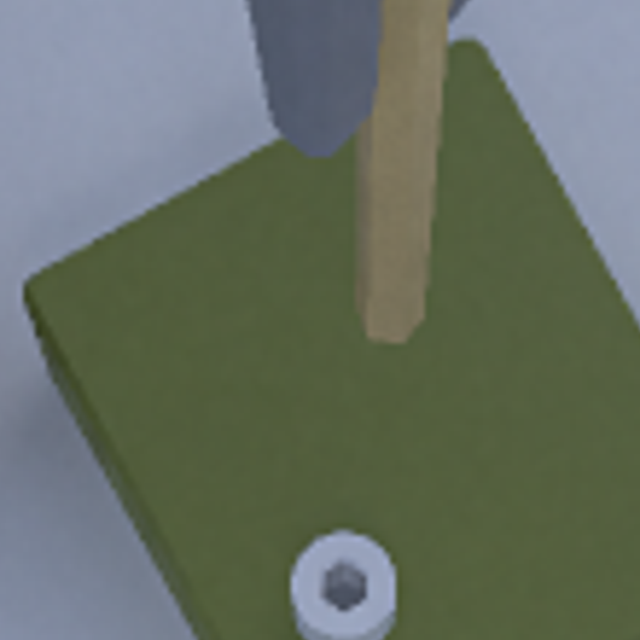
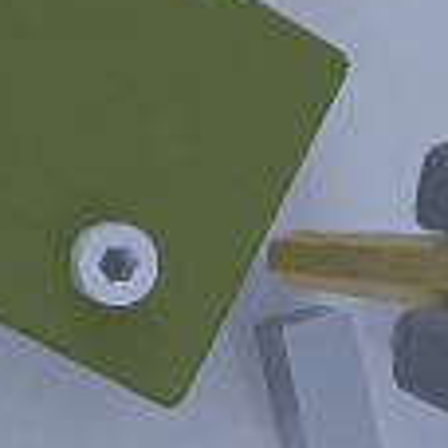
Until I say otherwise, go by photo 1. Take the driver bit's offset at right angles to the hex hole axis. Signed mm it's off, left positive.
-4.2 mm
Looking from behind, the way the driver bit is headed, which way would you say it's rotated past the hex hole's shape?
Counterclockwise.
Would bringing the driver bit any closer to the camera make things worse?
No
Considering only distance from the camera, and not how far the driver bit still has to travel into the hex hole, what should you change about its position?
Move it closer to the camera
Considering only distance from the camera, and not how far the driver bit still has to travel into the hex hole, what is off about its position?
It is too far from the camera
